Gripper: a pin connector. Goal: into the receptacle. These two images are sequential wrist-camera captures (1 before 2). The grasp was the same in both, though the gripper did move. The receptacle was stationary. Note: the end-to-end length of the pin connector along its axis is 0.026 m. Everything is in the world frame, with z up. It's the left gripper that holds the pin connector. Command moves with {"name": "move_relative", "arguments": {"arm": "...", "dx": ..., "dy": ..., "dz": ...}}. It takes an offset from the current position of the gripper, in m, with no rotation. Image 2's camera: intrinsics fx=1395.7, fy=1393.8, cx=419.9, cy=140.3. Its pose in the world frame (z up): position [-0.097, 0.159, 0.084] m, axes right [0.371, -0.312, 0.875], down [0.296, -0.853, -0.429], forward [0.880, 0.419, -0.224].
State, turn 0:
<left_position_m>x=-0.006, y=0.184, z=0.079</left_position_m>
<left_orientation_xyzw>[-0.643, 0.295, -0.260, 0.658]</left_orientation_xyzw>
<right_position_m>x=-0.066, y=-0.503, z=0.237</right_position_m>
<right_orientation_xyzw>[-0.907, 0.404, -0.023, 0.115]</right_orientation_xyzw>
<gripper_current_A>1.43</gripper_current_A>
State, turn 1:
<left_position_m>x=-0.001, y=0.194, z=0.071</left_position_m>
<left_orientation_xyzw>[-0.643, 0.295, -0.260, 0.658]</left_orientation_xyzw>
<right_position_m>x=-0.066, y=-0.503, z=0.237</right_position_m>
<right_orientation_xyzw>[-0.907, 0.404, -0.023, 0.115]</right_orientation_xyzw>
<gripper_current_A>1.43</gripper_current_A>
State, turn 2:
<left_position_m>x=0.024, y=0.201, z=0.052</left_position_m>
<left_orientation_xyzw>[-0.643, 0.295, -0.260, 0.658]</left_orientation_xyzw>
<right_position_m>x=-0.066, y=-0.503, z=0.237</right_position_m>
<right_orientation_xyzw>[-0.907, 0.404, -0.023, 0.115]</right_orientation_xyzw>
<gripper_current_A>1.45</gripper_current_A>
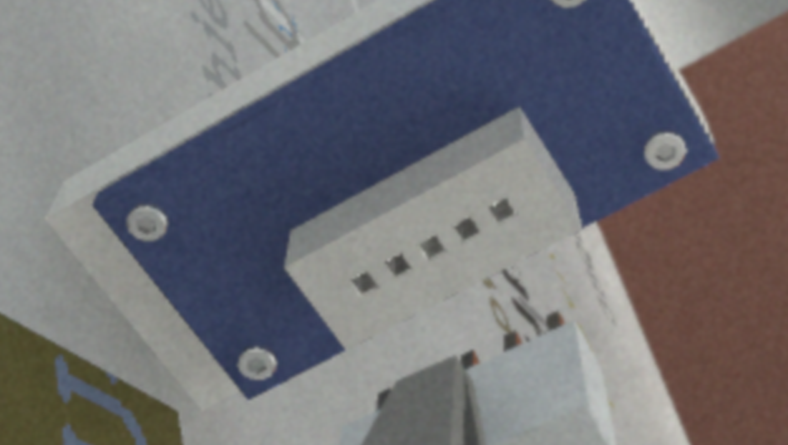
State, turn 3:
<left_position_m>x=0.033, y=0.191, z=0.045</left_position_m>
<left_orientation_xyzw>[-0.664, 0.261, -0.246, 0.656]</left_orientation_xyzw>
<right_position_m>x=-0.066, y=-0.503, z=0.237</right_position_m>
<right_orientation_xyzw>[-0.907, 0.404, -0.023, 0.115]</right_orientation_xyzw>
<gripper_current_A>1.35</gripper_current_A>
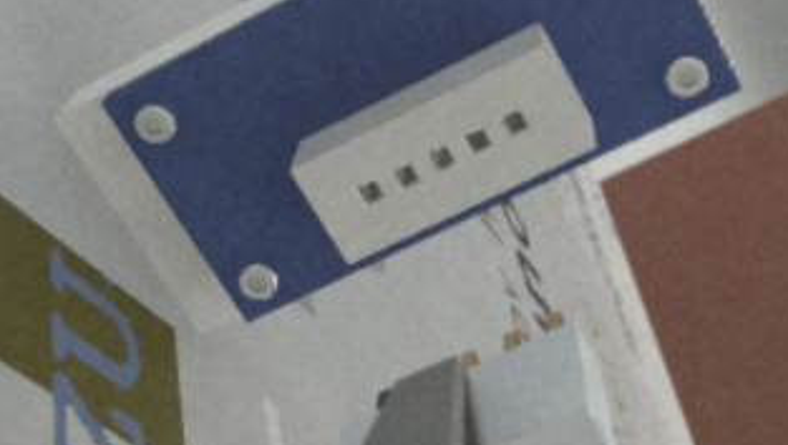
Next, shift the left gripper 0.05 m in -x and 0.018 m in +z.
{"name": "move_relative", "arguments": {"arm": "left", "dx": -0.050, "dy": 0.000, "dz": 0.018}}
